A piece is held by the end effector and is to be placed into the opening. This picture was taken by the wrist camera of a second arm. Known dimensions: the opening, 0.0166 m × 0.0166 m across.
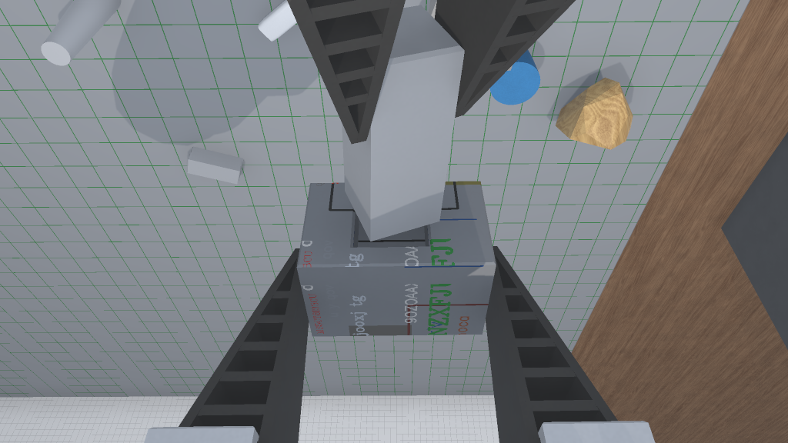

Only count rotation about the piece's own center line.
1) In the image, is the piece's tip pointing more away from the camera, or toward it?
Away

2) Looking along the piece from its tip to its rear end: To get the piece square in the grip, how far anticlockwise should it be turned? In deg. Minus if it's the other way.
0
